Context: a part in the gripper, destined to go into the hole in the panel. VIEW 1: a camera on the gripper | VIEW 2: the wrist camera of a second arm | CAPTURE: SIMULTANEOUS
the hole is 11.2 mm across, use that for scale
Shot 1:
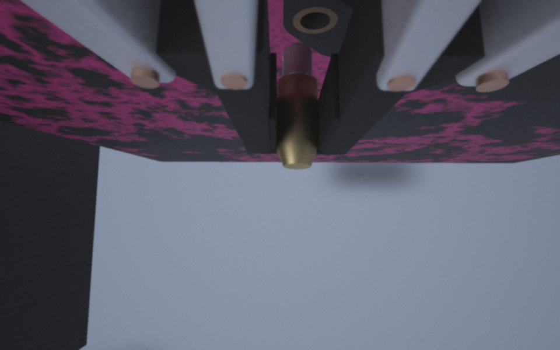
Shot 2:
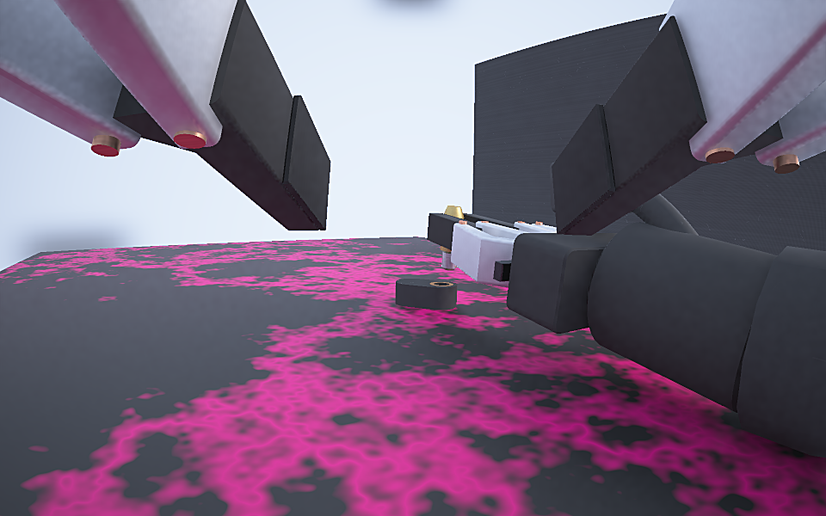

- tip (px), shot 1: [297, 49]
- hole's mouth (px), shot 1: [315, 21]
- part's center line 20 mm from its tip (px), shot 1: [297, 98]
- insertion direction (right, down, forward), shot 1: [0.02, -1.00, 0.08]
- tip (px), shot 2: [448, 269]
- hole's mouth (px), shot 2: [441, 284]
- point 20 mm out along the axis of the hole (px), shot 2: [442, 256]
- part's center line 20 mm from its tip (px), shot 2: [451, 241]
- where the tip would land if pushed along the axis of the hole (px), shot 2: [448, 283]
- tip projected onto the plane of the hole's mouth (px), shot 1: [297, 22]
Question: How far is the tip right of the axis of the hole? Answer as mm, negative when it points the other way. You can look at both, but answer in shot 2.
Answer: 4.8
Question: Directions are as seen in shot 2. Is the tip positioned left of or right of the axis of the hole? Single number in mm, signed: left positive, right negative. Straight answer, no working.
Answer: -4.8
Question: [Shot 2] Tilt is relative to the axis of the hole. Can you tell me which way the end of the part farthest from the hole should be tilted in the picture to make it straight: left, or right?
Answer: Left
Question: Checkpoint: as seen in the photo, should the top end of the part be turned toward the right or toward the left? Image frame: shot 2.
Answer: left
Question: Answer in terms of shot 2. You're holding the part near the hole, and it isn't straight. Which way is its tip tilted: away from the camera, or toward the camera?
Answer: away
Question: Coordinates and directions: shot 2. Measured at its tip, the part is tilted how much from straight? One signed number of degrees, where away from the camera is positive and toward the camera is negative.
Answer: +5.3°
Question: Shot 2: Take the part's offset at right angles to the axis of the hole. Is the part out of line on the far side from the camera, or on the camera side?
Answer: On the far side from the camera, 4.4 mm.
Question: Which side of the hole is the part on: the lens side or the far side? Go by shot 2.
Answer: the far side
